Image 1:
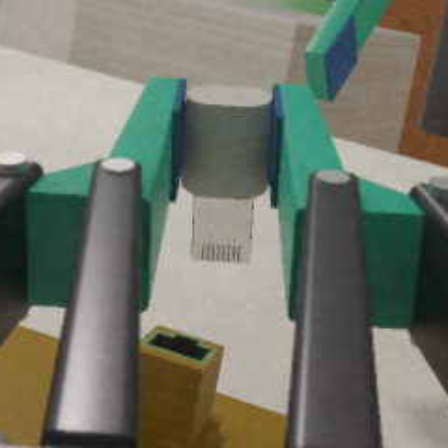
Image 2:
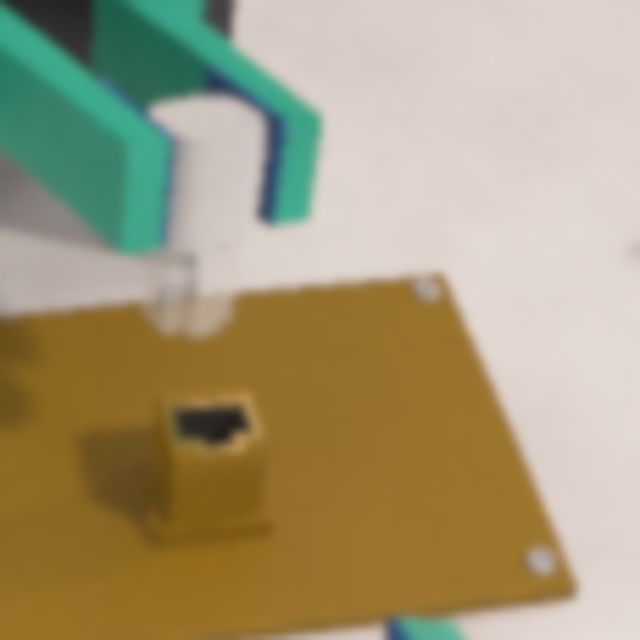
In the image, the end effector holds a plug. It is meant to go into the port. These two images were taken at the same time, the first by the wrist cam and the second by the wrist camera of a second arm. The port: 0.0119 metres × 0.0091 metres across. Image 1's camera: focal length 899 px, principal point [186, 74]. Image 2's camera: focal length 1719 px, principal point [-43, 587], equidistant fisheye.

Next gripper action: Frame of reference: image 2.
Swing the plug's upper end 12.4° towards the camera, pivoting on its tip. Roll it 17.0° clockwise, as seen from its upper end. Move the plug 5.7 mm right. Then slide it straight in.
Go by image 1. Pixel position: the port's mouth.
[179, 346]
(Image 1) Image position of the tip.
[220, 255]
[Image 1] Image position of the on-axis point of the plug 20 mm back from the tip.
[225, 161]
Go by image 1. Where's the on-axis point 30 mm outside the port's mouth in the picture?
[205, 207]
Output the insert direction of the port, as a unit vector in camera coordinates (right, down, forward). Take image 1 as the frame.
[-0.18, 0.98, 0.12]
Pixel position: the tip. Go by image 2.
[185, 318]
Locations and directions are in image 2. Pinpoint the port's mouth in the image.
[212, 420]
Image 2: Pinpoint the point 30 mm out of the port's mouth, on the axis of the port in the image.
[226, 282]
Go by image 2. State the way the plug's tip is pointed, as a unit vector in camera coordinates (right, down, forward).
[-0.02, 0.76, 0.65]
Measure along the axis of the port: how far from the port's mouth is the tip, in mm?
21.8 mm
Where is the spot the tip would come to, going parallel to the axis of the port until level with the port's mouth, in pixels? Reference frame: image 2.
[177, 416]
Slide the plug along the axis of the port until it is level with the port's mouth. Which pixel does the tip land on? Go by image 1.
[200, 357]
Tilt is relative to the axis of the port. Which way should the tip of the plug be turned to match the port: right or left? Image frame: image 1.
Left
